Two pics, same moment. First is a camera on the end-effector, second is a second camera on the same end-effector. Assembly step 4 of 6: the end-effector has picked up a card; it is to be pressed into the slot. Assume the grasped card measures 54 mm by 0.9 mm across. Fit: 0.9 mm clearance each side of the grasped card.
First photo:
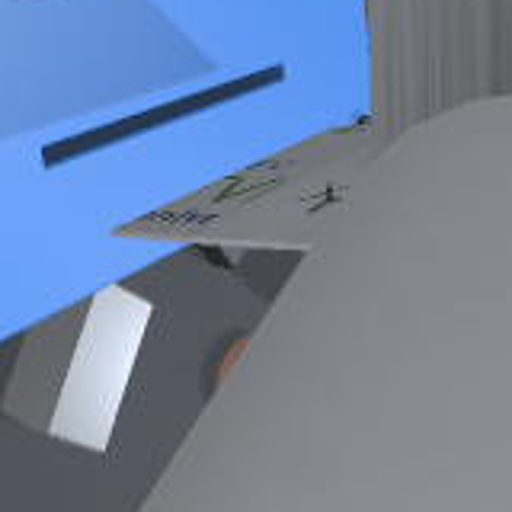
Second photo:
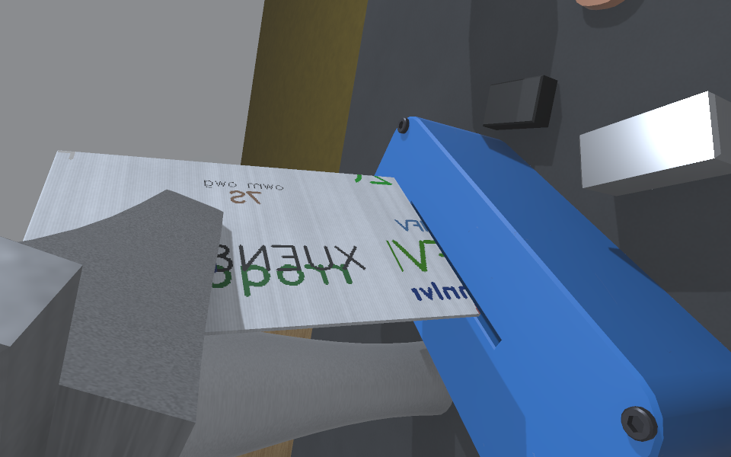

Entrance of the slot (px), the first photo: (177, 109)
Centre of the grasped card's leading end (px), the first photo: (235, 174)
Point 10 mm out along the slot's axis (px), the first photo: (221, 114)
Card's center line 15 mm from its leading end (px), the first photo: (308, 175)
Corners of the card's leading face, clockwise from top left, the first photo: (116, 226), (328, 128), (329, 133), (118, 233)
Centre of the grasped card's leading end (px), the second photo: (430, 235)
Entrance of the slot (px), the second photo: (446, 264)
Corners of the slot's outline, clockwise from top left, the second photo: (411, 202), (500, 340), (494, 347), (407, 209)
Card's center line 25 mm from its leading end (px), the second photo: (340, 233)
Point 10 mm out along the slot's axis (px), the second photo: (417, 261)
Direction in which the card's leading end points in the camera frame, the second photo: [0.91, 0.02, 0.41]
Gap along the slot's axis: 11.3 mm
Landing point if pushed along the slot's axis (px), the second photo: (463, 239)
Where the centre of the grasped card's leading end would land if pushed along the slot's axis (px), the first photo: (184, 166)

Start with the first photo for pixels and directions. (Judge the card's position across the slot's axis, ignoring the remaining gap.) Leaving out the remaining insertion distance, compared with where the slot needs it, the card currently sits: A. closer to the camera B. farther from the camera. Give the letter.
B

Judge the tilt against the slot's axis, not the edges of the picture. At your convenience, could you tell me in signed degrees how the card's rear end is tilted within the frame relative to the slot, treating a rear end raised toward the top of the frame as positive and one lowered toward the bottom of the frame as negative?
+6°

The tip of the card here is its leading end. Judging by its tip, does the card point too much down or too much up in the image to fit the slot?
down

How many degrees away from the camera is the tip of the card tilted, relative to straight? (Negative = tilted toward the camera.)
2°

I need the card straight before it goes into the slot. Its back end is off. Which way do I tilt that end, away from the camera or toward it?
Away from the camera.

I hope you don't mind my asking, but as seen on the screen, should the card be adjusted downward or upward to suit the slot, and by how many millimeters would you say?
Upward, 9.0 mm
